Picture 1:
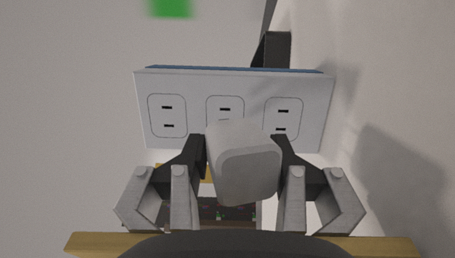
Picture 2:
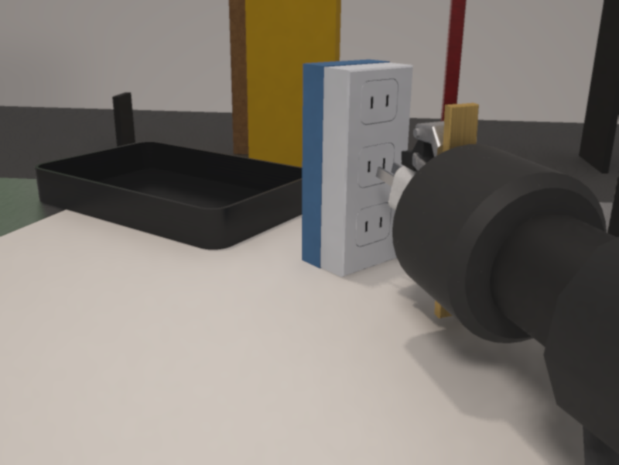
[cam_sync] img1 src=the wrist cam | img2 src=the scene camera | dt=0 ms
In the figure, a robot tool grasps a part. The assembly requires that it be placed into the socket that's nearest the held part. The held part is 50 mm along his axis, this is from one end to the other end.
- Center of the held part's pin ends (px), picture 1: (223, 129)
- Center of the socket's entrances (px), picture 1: (224, 118)
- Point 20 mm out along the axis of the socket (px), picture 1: (223, 131)
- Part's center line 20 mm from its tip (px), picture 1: (231, 144)
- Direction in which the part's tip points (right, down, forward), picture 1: [-0.25, -0.39, 0.89]
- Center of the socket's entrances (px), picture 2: (376, 165)
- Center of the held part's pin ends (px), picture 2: (384, 169)
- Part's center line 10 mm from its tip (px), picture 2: (397, 176)
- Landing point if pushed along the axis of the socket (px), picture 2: (372, 165)
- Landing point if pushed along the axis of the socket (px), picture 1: (224, 123)
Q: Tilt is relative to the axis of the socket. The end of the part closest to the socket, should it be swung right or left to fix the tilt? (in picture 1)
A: It should be swung right.
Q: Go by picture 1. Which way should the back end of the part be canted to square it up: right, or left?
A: It should be canted left.
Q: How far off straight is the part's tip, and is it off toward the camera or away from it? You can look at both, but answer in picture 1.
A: 2°, away from the camera
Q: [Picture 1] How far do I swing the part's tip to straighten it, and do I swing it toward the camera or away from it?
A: 2°, toward the camera
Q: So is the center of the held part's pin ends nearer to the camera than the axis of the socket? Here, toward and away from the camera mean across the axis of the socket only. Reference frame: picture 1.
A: No
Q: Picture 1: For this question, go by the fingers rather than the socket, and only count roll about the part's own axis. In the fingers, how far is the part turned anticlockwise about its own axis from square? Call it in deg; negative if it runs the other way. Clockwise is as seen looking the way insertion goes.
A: 0
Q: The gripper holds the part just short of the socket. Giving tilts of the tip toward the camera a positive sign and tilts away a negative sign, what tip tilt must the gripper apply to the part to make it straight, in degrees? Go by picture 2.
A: -5°
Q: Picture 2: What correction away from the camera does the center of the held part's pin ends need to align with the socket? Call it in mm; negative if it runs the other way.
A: 3
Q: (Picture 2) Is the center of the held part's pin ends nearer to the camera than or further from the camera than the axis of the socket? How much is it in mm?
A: Nearer, 3 mm
